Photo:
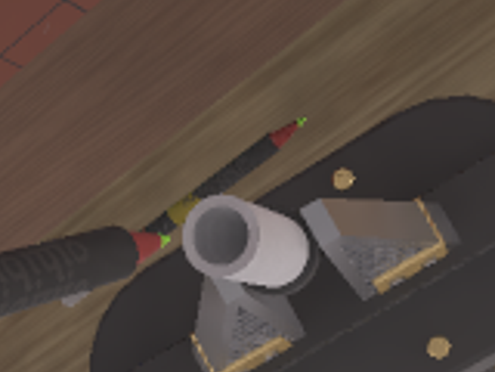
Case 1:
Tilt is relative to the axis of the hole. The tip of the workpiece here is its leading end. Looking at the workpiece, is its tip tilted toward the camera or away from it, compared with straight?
toward
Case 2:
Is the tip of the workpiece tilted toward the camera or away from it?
toward
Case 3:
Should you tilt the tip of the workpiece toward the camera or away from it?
away
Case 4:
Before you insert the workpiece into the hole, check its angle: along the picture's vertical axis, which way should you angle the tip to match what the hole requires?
Down
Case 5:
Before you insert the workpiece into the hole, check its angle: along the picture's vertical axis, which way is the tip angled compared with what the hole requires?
Up
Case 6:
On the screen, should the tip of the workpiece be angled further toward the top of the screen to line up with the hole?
No
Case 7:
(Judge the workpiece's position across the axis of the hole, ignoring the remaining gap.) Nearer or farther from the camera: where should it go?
nearer
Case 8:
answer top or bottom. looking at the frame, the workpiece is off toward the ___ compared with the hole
bottom
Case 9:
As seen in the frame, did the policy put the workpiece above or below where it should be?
Below
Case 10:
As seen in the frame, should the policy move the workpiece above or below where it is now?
Above
